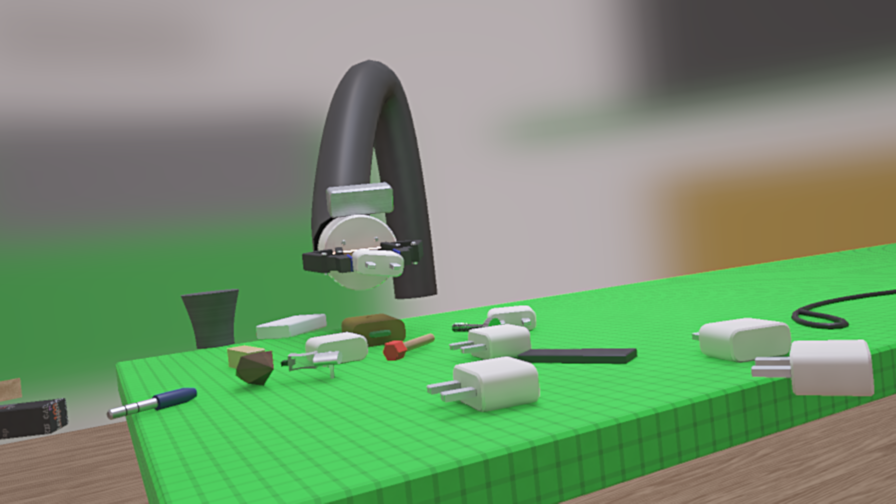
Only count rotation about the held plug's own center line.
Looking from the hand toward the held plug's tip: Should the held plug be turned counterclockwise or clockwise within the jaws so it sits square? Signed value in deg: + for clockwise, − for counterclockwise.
10.0
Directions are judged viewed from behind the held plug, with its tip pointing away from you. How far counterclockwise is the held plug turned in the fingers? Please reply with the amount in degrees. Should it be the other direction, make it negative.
10.0
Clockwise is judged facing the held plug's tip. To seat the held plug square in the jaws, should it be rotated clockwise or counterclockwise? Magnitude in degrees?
counterclockwise, 10.0 degrees
